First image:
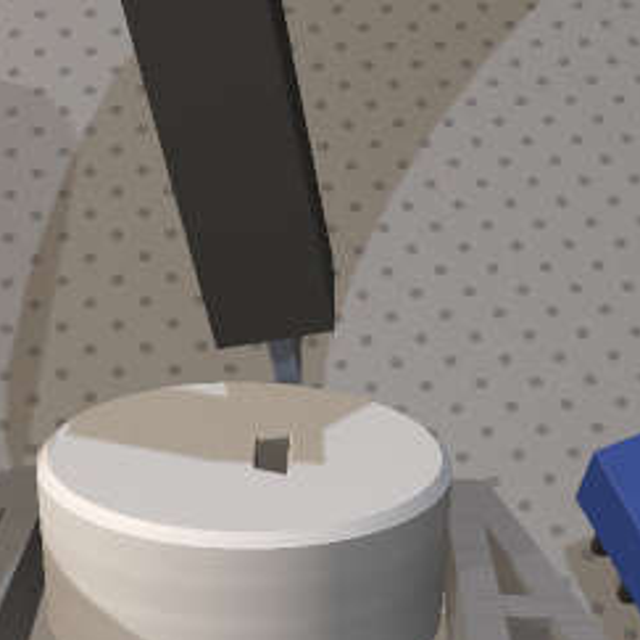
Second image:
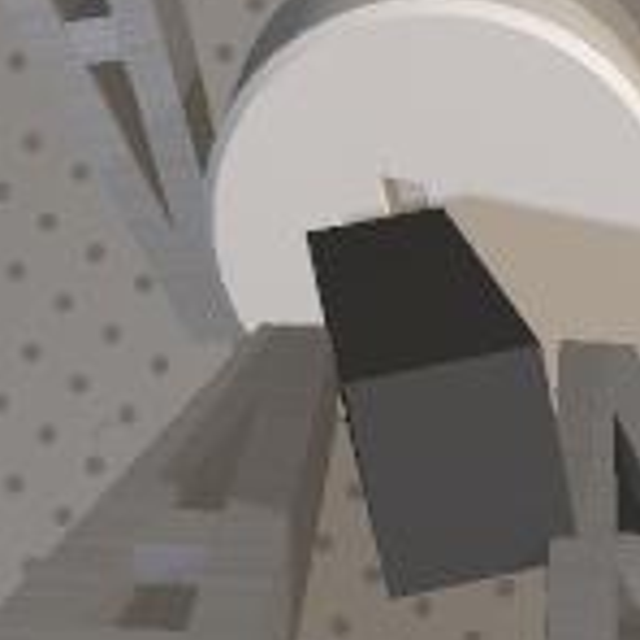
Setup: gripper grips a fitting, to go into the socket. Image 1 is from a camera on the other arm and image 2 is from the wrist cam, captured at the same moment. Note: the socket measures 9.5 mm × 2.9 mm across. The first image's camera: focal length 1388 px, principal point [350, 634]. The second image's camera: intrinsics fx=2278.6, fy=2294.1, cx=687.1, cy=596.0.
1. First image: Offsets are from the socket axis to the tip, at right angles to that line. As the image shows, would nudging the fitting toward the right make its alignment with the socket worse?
Yes
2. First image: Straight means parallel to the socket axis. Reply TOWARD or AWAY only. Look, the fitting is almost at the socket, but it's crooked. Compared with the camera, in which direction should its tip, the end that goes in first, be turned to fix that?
TOWARD
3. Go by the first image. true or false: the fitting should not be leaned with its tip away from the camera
true
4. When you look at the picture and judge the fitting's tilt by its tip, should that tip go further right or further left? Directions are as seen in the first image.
The tip should go further left.
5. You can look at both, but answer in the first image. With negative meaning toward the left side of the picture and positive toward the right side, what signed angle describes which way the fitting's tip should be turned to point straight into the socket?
-12°
